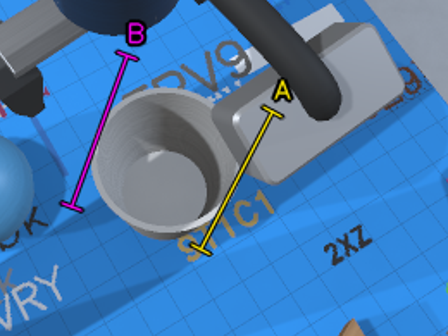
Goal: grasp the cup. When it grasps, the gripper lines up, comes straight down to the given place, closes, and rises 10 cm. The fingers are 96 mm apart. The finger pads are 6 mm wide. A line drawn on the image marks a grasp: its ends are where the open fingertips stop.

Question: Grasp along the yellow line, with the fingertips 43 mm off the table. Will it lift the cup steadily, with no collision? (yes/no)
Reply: no
